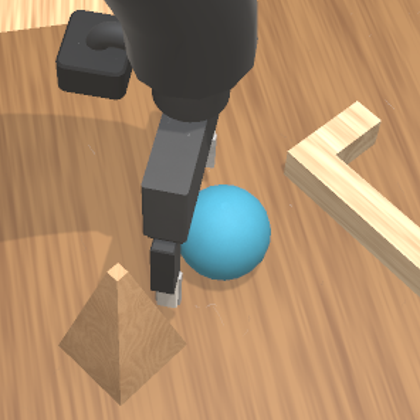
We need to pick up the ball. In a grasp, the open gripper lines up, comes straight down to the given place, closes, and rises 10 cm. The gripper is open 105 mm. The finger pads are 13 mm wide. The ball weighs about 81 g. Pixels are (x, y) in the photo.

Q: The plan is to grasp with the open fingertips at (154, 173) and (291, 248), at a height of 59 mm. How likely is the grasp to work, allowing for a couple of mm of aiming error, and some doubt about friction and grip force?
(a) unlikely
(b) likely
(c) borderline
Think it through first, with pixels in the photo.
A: Way in: clear.
The fingers overlap it by 5 mm from their tips.
They meet a corner or a slope.
That's too steep for friction to hold.
Answer: a
